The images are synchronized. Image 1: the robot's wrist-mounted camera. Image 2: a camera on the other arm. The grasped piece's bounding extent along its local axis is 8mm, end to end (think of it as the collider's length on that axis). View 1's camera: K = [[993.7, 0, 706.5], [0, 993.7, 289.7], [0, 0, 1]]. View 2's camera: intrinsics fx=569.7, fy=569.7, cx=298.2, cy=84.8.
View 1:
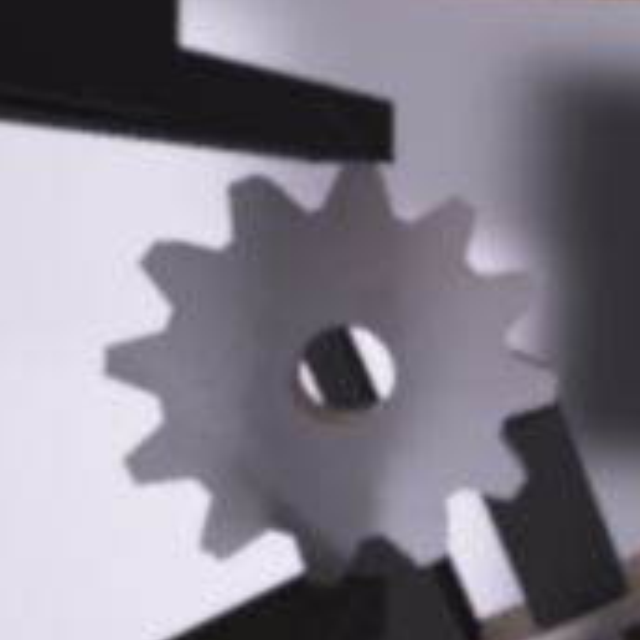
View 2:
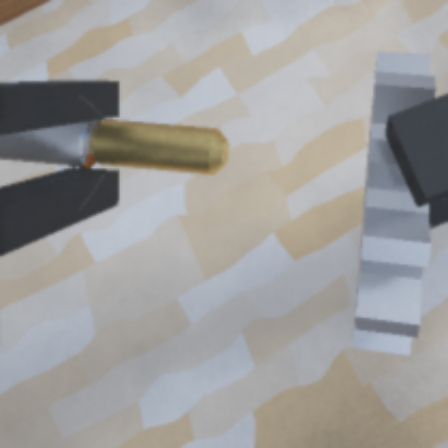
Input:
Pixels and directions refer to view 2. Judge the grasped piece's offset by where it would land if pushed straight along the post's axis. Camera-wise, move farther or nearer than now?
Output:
Farther

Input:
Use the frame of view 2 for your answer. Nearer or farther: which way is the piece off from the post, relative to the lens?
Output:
Nearer

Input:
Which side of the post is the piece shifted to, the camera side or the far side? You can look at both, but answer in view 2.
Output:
The camera side, 13.5 mm.

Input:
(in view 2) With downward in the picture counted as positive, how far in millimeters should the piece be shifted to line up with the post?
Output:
-4.9 mm

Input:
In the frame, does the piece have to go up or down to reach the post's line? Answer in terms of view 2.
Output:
It has to go up in the frame.

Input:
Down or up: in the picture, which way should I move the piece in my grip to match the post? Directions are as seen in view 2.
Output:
up
